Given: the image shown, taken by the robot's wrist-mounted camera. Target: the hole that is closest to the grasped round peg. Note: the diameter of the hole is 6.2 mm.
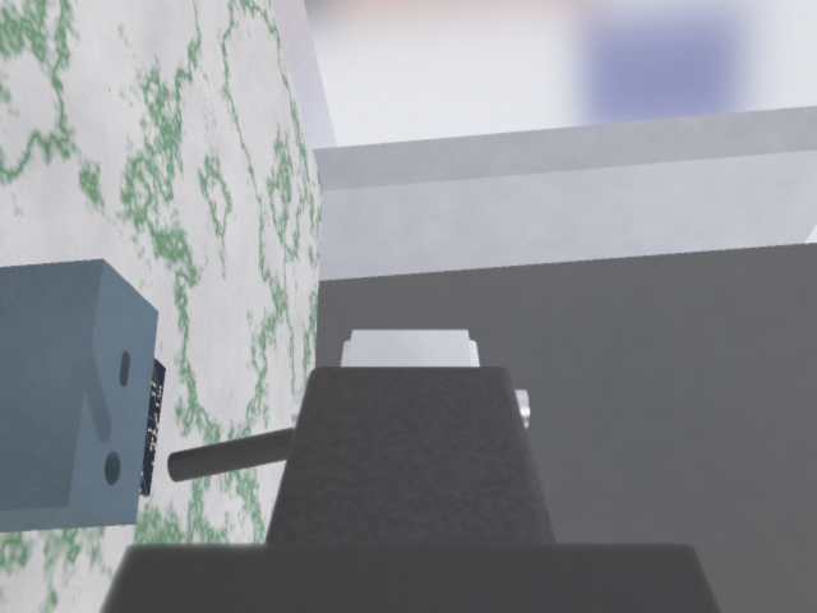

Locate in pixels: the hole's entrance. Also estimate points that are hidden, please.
[112, 468]
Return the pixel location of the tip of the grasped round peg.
[175, 467]
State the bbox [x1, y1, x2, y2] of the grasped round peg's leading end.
[167, 452, 183, 482]
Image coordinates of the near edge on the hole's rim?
[104, 468]
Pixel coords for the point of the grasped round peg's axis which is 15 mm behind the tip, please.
[250, 451]
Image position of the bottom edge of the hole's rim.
[112, 485]
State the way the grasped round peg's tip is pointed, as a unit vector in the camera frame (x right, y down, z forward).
[-0.96, 0.22, 0.15]
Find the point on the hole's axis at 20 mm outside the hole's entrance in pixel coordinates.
[218, 461]
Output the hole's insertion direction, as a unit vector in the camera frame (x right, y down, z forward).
[-1.00, 0.08, 0.05]
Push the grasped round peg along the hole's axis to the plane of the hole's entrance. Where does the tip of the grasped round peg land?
[113, 471]
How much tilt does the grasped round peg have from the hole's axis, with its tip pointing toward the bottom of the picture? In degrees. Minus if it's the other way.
7
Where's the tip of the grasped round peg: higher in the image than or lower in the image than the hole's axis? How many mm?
1 mm lower
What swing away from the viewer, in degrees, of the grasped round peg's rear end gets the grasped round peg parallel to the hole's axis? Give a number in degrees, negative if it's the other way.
8
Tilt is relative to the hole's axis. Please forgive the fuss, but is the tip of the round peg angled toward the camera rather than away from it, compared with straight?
No
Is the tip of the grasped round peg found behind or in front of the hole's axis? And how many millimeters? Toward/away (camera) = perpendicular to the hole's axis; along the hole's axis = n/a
0 mm
